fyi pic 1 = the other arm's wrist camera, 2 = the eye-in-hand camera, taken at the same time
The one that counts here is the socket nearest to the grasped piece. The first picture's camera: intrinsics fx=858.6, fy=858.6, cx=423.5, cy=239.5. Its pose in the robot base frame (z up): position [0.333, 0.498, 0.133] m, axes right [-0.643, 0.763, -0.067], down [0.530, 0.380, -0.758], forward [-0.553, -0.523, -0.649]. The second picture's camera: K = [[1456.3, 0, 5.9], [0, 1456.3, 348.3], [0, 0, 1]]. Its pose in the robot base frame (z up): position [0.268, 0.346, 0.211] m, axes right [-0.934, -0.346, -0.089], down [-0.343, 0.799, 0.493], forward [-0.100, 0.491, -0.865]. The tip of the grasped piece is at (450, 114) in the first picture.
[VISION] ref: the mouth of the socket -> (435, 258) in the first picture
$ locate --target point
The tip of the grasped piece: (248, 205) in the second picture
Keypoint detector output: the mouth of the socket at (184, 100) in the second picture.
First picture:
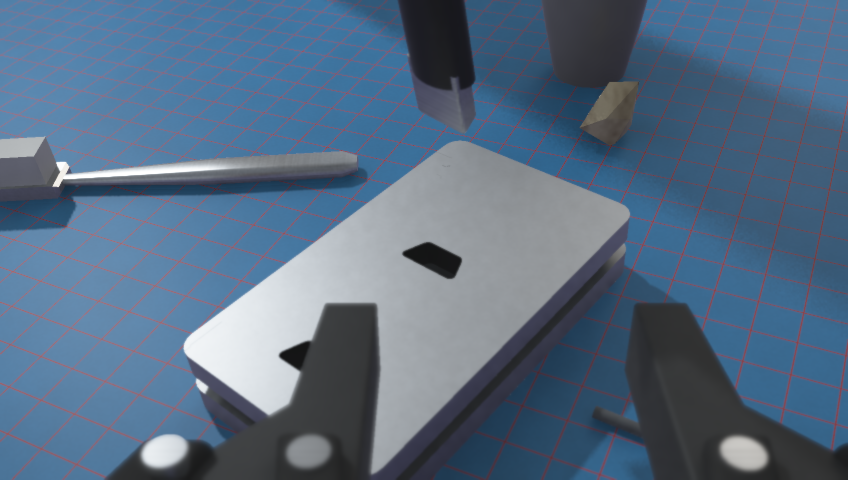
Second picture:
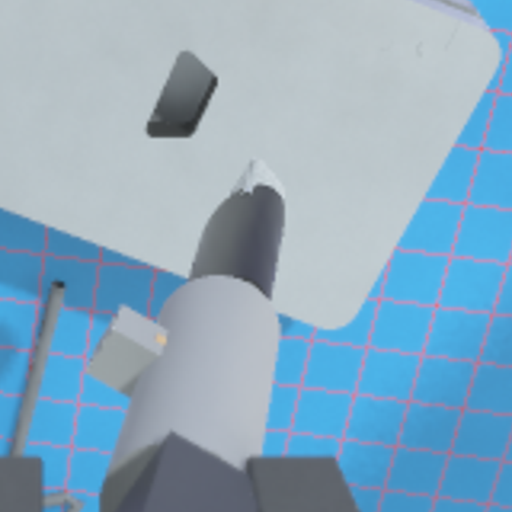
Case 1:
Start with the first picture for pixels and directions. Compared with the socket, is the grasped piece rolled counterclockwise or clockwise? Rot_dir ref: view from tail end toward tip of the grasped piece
Clockwise

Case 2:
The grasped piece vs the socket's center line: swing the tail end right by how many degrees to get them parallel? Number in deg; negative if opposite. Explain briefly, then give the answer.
Tip at (450, 114)
20 mm back along its center line: (434, 23)
If it were straight, that would be at (445, 15)
The difference has a component of 11.2 px left
At about 5.85 px/mm, that's 11.2 / 5.85 = 1.9 mm
Its tail end leans asin(1.9 / 20) = 5° that way, so its tip points right
Final answer: 5

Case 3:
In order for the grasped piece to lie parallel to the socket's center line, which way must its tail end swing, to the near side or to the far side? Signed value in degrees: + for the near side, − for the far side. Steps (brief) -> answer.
If it were straight, the grasped piece would be seen about 58° from end-on
It's seen about 51° from end-on
Its tail end leans 58 - 51 = 7° to the near side, so its tip points to the far side
Final answer: -7

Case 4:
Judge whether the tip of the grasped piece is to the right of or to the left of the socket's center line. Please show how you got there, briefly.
Tip at (450, 114), socket at (435, 258)
Gap along the axis ≈ 30.2 mm
Pushed straight in, it lands at (457, 237)
Its miss has a component of 23.3 px right
Scale that way ≈ 4.83 px/mm
Offset = 23.3 / 4.83 = 4.8 mm
Final answer: Right

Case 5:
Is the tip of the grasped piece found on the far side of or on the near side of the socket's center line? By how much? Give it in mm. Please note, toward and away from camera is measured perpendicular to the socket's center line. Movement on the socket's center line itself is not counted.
Far side, 6.1 mm

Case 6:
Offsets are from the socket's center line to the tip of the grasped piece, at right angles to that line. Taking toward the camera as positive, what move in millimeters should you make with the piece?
6.1 mm

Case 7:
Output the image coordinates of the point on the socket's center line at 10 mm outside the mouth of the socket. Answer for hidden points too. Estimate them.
(432, 220)

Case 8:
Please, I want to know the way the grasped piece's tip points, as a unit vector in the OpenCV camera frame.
[0.16, 0.67, 0.73]

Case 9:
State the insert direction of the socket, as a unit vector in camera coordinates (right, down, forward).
[0.07, 0.76, 0.65]

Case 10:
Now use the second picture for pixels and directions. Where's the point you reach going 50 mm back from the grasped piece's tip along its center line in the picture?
(201, 398)

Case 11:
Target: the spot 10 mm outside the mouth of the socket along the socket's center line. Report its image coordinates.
(185, 126)

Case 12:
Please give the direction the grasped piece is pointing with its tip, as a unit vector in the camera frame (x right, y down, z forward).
[0.23, -0.44, 0.87]

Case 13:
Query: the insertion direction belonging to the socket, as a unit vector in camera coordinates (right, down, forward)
[0.09, -0.49, 0.87]

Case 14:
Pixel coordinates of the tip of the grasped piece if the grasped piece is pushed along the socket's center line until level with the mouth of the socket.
(236, 117)

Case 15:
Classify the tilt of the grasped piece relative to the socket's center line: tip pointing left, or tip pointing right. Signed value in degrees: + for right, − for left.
8

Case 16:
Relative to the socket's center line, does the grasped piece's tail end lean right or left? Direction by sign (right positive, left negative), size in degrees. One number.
-8
